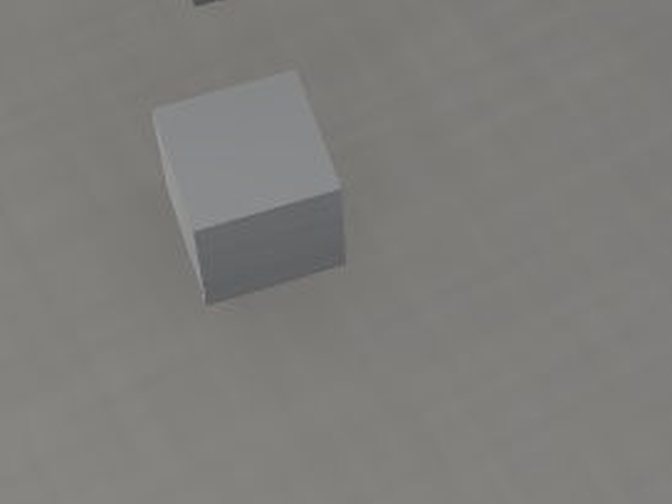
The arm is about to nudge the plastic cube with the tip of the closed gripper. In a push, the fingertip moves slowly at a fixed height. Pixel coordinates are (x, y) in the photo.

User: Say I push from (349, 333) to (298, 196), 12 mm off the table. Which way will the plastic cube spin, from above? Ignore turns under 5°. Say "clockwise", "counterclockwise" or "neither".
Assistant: counterclockwise
